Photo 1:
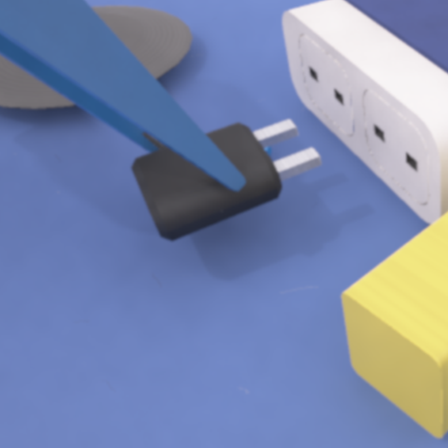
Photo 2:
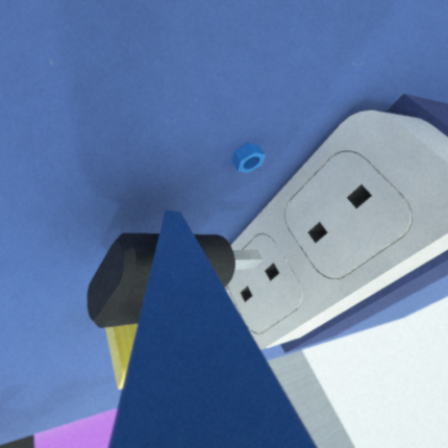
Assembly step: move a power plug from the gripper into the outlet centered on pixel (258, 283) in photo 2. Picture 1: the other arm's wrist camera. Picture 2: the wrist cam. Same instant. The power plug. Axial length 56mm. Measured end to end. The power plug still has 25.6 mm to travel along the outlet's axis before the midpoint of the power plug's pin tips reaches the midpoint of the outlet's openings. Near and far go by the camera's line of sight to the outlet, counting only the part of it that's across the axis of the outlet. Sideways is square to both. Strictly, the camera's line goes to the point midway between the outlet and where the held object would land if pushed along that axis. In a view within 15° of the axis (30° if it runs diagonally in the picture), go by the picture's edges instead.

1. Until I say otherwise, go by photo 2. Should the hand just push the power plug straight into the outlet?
No. Tilt the power plug's tail end 5° toward the bottom of the picture and 3° away from the viewer, pivoting on its tip. Twist it 2° clockwise, as seen from its tail end. Shift the power plug 4.7 mm toward the bottom of the picture and 19.1 mm away from the viewer. Then push it straight in.
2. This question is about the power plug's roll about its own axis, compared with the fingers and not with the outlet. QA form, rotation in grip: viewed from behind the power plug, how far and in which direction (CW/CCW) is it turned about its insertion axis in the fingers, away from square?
30° CW
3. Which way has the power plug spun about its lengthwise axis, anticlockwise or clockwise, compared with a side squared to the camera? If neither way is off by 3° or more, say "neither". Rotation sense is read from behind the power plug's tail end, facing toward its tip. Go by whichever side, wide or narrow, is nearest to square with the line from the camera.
Anticlockwise
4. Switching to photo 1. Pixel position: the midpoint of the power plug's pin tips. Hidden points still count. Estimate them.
[305, 141]
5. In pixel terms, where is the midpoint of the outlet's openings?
[395, 147]
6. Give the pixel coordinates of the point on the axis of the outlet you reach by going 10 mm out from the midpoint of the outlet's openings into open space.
[371, 156]
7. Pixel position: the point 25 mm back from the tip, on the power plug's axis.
[238, 166]
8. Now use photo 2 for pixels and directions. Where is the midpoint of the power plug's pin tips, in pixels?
[239, 274]
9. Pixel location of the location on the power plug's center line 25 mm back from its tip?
[186, 277]
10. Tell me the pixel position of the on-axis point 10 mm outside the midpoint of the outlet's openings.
[242, 286]
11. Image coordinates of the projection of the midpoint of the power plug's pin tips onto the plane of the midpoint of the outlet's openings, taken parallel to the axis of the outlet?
[286, 266]
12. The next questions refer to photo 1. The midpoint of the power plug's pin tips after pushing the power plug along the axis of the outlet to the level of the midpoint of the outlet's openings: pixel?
[367, 117]
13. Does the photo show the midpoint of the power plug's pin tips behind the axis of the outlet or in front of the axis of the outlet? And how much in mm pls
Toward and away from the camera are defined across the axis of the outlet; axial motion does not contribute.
Behind, 13.8 mm
